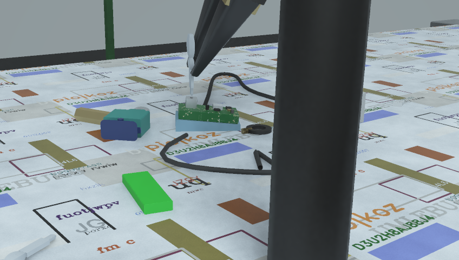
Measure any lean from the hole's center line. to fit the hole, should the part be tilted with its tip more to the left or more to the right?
left
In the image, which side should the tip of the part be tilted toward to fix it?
Left
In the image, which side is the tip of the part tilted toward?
Right
